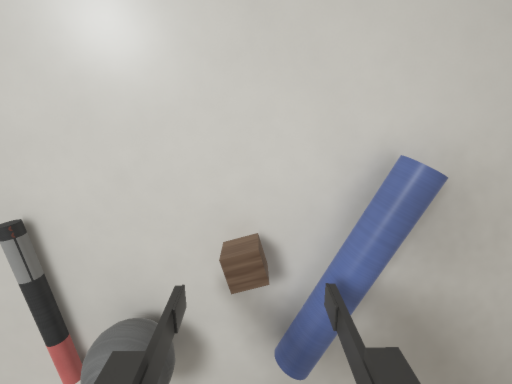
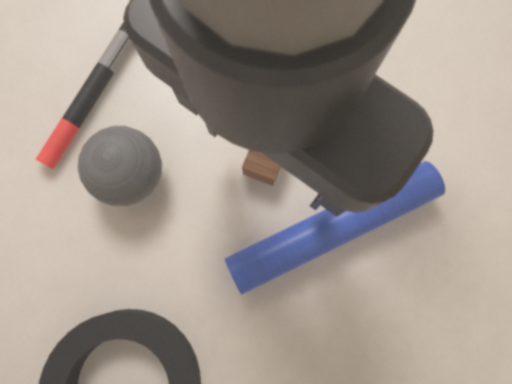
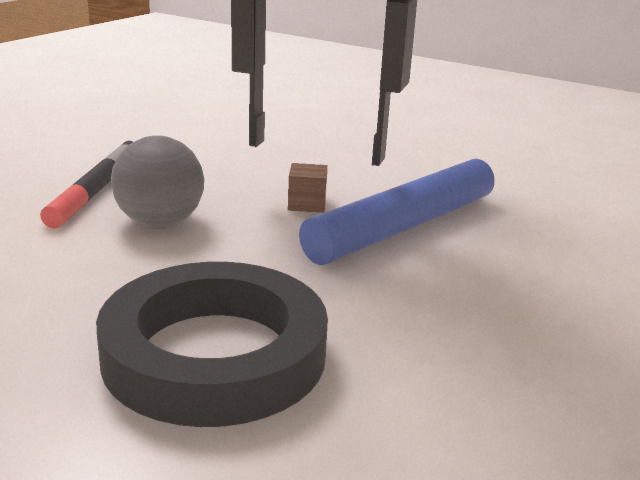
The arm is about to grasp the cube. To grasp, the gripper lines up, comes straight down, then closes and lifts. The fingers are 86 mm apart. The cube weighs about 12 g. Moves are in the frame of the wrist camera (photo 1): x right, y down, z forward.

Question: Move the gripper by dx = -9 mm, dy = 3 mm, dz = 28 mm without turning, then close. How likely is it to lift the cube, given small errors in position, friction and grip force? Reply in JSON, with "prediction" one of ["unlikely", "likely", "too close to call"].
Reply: {"prediction": "too close to call"}

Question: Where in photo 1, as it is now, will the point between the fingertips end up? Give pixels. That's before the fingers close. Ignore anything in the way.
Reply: (243, 284)
